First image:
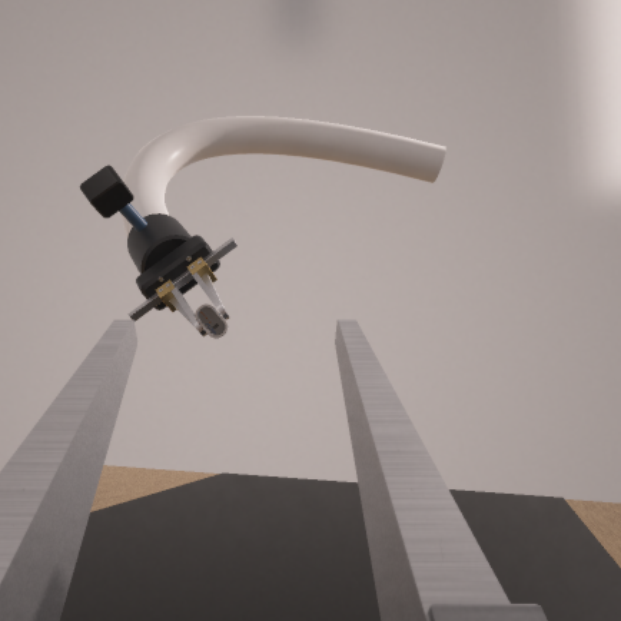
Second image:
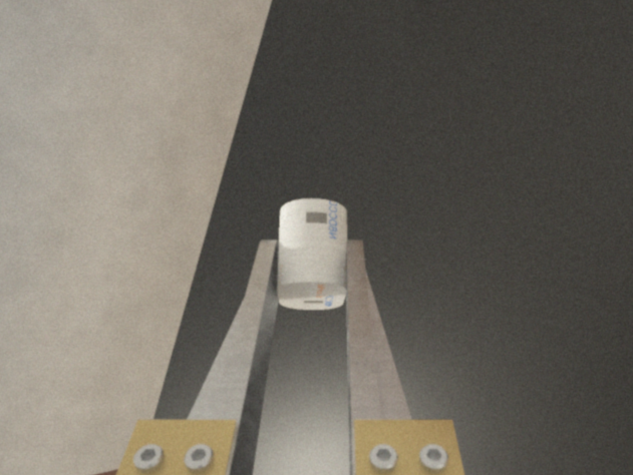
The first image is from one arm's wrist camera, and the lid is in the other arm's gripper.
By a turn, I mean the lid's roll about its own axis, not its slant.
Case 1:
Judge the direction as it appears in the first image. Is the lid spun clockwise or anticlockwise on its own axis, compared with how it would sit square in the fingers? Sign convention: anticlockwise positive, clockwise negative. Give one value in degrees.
4
